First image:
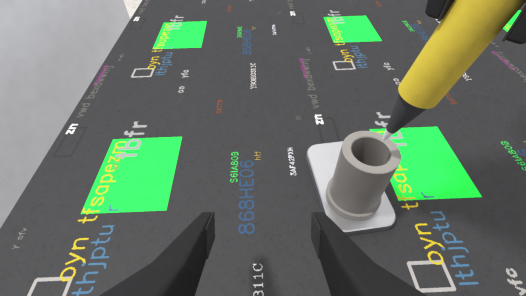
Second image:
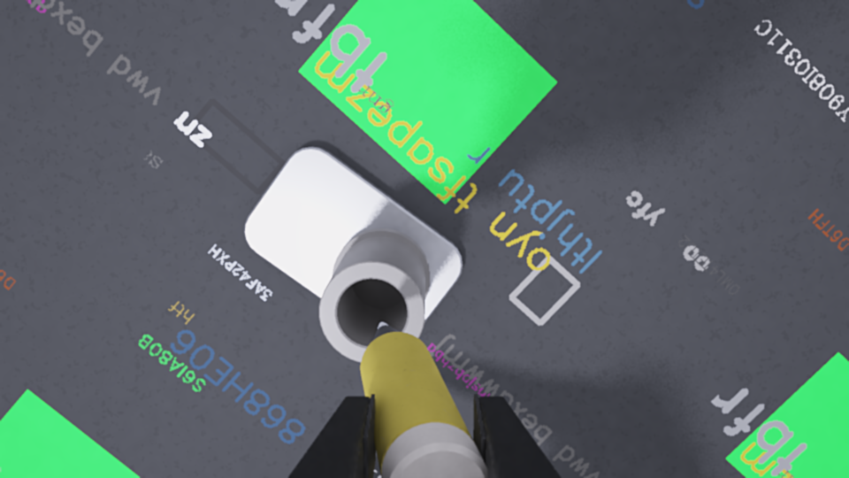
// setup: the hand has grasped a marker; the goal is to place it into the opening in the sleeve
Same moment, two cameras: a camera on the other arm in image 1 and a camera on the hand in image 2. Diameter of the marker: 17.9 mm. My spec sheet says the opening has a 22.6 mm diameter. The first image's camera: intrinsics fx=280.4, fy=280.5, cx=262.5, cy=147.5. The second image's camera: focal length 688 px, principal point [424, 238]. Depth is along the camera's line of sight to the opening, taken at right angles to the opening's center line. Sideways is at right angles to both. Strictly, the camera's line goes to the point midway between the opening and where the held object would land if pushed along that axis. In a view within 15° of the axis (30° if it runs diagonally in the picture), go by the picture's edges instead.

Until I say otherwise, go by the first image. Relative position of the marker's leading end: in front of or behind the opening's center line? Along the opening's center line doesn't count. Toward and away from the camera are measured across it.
in front
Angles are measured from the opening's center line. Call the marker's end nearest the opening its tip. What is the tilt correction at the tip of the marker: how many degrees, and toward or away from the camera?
3° toward the camera
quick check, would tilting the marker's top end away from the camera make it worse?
no
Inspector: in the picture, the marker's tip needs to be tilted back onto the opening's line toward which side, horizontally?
Right
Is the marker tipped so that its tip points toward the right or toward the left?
Its tip points toward the left.
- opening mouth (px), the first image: [371, 150]
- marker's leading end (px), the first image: [383, 139]
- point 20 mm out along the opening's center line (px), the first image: [381, 126]
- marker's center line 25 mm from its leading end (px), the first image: [407, 108]
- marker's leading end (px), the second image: [382, 325]
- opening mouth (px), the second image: [372, 313]
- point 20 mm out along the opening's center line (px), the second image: [366, 333]
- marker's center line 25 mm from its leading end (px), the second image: [391, 353]
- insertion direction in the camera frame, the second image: [0.00, -0.18, 0.98]
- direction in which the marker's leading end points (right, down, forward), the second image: [-0.16, -0.18, 0.97]
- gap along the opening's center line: 0.013 m
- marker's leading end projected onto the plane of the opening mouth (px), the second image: [384, 313]
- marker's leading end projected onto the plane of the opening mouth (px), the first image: [377, 154]
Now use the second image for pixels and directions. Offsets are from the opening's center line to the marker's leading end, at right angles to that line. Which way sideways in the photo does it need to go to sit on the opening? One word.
left
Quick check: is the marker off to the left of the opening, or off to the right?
It's off to the right.
